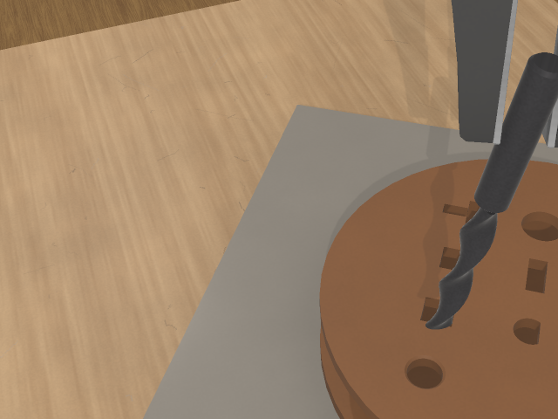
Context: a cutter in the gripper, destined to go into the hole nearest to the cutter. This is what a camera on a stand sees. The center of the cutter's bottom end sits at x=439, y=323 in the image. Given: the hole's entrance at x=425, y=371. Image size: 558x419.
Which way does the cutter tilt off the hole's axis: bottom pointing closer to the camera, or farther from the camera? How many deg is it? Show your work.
Bottom at x=439, y=323
50 mm back along its center line: x=496, y=189
If it were straight, that would be at x=461, y=181
The difference has a component of 1.9 px closer to the camera
At about 3.08 px/mm, that's 1.9 / 3.08 = 0.6 mm
Its back end leans asin(0.6 / 50) = 1° that way, so its bottom points farther from the camera
=> farther, 1°
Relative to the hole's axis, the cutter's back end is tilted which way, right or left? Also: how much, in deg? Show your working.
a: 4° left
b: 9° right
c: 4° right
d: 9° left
Bottom at x=439, y=323
50 mm back along its center line: x=496, y=189
If it were straight, that would be at x=461, y=181
The difference has a component of 35.8 px right
At about 4.74 px/mm, that's 35.8 / 4.74 = 7.6 mm
Its back end leans asin(7.6 / 50) = 9° that way, so its bottom points left
=> b
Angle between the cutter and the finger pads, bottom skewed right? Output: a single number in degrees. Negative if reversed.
-9
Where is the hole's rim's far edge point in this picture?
x=427, y=357
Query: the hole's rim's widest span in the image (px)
36 px
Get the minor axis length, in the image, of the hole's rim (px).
29 px
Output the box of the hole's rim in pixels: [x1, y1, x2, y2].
[407, 357, 443, 387]
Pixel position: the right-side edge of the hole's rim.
x=443, y=375
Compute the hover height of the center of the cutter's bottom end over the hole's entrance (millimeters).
21.9 mm
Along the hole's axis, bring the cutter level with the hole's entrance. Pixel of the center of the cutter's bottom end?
x=431, y=372
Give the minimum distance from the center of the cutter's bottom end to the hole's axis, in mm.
1.8 mm
